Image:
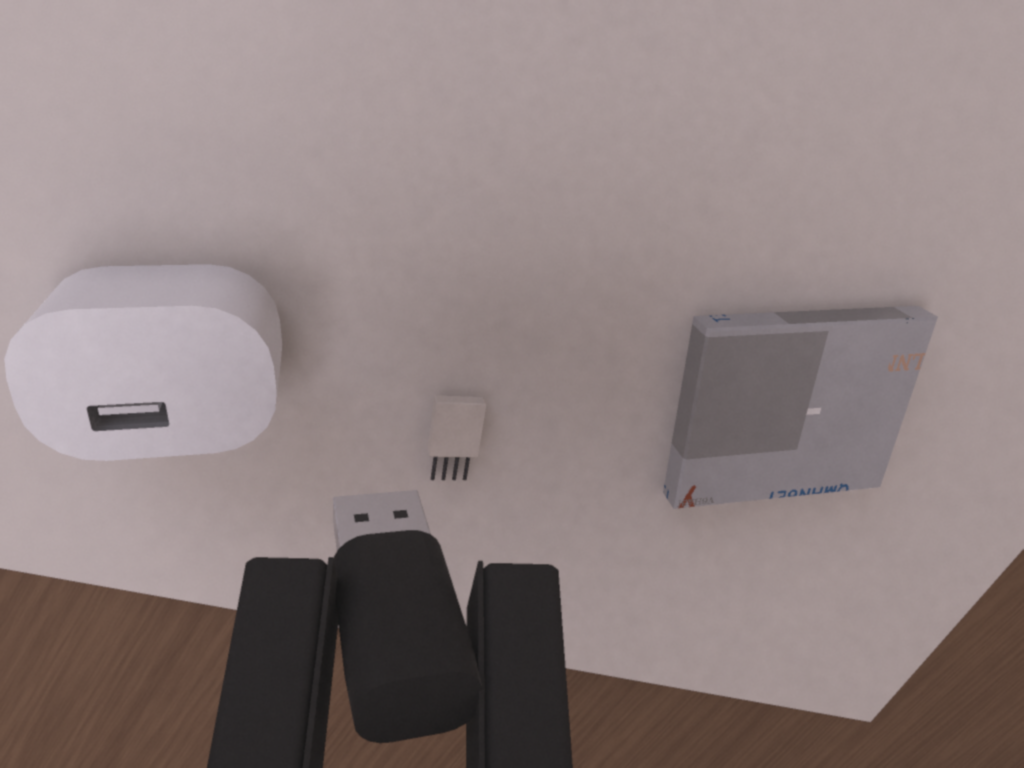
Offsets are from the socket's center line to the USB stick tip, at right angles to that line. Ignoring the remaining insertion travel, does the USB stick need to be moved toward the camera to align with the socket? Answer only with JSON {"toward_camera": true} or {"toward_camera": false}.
{"toward_camera": false}
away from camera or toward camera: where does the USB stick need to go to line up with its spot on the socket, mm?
away from camera, 12.8 mm
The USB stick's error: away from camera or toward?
Toward the camera.
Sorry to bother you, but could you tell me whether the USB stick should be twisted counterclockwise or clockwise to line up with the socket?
Counterclockwise
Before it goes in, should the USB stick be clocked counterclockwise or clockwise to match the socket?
counterclockwise
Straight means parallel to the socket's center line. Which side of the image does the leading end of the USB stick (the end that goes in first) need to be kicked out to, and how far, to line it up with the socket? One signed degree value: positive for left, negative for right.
-3.5°
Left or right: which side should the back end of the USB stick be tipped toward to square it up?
Left
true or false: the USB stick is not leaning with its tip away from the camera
false
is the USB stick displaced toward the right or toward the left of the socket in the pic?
toward the right
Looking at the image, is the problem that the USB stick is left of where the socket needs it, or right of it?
It's right of it.
